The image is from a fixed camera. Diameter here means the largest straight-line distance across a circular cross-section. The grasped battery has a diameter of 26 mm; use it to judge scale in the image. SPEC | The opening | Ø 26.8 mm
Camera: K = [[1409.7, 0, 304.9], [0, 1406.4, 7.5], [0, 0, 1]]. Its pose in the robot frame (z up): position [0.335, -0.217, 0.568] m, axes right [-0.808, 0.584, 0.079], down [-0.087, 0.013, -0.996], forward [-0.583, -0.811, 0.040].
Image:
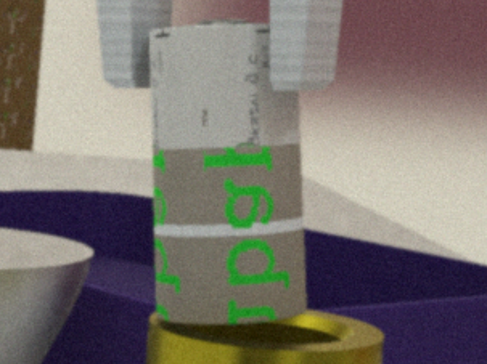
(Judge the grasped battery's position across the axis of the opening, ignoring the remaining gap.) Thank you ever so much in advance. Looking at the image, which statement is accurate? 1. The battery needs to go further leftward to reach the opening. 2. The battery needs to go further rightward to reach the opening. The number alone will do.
2

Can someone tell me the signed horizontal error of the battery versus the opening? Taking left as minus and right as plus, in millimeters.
-6.2 mm

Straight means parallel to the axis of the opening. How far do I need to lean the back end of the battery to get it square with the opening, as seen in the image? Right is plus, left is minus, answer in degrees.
6°

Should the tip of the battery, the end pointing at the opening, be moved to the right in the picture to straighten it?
No

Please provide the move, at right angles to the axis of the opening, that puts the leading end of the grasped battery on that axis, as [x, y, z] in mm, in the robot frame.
[-5.2, 3.5, 0.0]

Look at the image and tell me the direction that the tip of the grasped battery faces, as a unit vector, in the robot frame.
[-0.07, 0.09, -0.99]

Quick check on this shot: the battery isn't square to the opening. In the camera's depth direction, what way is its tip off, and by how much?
Toward the camera, 2°

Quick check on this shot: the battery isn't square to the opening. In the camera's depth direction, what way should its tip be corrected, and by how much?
Away from the camera, 2°

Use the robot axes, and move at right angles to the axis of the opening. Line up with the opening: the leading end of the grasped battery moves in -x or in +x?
-x

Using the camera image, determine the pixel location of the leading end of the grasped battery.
[231, 314]

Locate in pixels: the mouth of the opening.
[266, 325]

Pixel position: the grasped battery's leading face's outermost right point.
[306, 311]

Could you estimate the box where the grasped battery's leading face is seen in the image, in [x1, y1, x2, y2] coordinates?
[157, 303, 306, 326]

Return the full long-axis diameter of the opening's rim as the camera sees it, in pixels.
154 px

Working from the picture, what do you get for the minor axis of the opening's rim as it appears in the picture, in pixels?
29 px

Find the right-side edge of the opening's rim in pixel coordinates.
[343, 331]

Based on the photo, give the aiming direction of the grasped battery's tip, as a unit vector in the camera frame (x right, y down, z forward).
[0.03, 1.00, -0.07]

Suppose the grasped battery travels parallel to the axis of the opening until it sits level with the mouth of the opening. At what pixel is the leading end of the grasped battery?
[231, 323]
